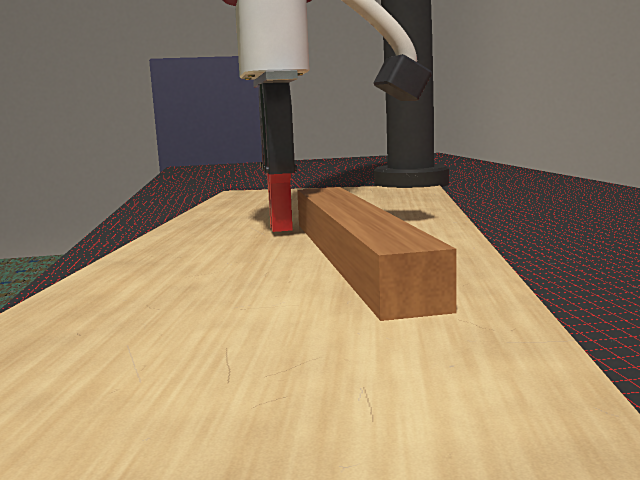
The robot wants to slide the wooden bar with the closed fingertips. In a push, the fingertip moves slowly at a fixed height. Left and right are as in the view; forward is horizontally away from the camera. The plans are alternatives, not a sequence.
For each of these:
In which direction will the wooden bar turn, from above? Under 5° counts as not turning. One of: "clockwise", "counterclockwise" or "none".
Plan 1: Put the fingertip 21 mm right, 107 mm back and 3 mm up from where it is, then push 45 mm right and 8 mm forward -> counterclockwise
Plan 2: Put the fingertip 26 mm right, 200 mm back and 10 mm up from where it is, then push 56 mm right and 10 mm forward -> counterclockwise
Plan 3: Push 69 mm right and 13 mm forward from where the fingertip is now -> clockwise
